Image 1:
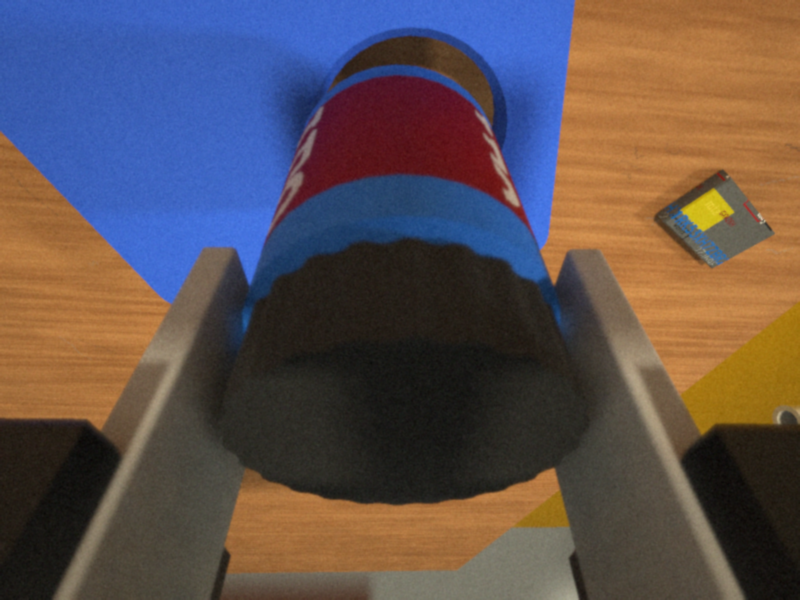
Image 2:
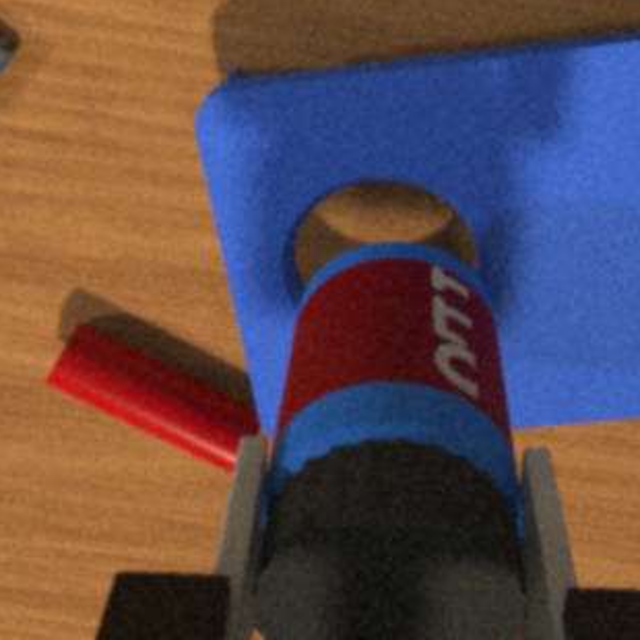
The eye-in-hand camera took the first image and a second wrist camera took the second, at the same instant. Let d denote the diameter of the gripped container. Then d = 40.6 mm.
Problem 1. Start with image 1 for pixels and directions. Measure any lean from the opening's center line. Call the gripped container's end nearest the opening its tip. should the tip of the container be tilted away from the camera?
no

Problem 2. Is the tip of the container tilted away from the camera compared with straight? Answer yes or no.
yes

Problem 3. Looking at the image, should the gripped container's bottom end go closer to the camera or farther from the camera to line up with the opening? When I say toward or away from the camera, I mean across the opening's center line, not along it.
farther

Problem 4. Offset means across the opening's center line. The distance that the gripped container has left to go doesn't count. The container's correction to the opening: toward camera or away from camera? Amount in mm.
Away from camera, 2 mm.
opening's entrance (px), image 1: (409, 139)
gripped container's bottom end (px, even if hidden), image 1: (397, 167)
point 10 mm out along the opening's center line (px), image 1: (411, 161)
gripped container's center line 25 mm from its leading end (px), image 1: (399, 240)
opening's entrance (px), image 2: (384, 269)
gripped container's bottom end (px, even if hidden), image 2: (396, 319)
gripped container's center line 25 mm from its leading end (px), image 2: (394, 412)
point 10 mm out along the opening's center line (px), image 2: (382, 296)
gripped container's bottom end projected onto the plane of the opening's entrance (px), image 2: (398, 276)
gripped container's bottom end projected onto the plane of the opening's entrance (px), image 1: (396, 132)
